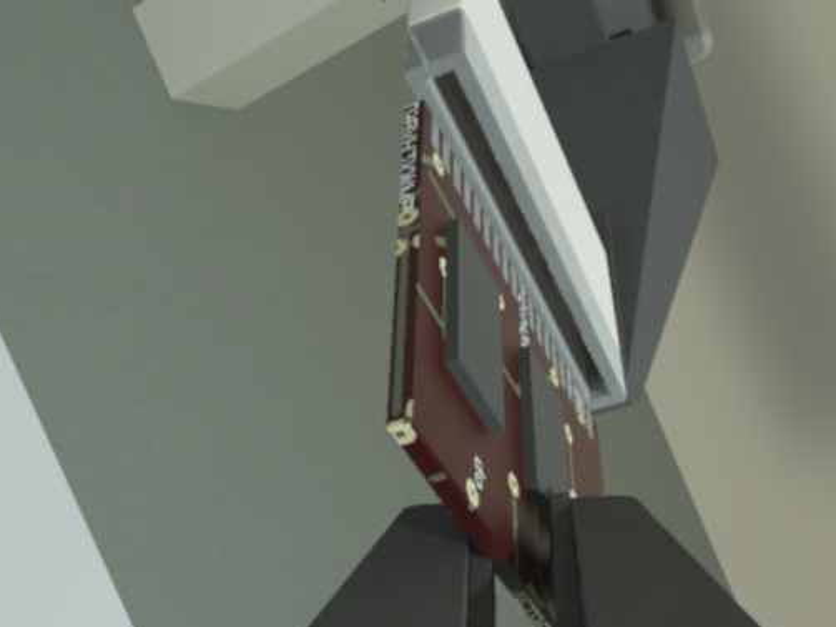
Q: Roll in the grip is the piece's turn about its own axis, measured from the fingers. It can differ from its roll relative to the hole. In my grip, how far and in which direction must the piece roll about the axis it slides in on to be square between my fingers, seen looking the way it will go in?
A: 20° clockwise
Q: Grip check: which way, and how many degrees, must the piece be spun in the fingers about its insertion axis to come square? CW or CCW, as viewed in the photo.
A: CW 20°
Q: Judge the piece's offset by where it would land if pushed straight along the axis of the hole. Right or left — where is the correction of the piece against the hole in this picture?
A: Right
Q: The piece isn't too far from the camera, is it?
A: No, it isn't.
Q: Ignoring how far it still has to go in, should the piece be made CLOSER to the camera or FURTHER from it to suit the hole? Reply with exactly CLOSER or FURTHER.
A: FURTHER
